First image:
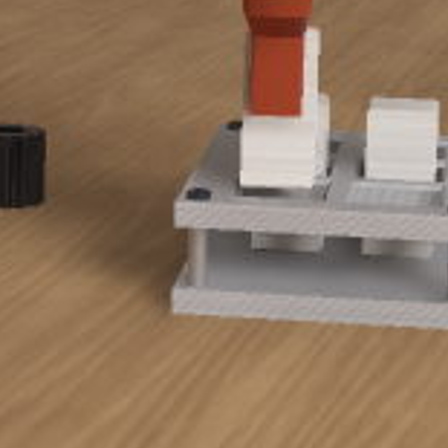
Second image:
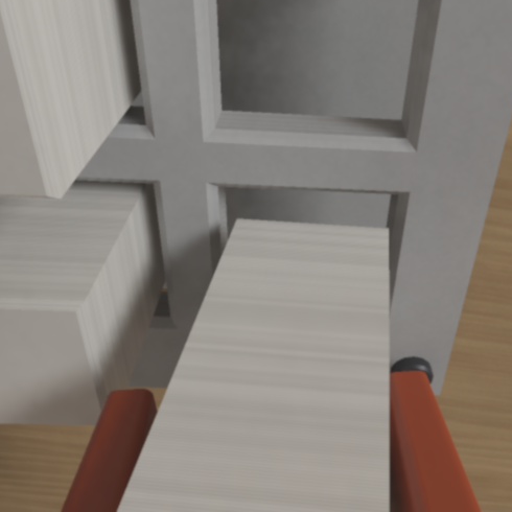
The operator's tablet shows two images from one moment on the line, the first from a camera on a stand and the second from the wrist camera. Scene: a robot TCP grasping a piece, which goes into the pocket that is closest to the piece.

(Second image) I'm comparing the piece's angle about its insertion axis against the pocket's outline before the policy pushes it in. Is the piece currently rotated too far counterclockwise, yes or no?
Yes.

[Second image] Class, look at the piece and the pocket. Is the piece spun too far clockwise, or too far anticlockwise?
anticlockwise

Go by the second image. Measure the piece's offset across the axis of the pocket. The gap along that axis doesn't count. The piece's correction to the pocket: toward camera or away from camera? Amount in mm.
Toward camera, 1.0 mm.

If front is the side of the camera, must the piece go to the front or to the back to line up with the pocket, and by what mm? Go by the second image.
To the front, 1.0 mm.

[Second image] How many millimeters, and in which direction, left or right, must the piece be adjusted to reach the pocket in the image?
1.1 mm, left

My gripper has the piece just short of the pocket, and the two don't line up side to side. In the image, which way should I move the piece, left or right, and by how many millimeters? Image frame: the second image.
Left, 1.1 mm

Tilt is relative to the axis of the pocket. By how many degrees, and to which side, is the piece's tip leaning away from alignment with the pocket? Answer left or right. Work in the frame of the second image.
6 degrees, right
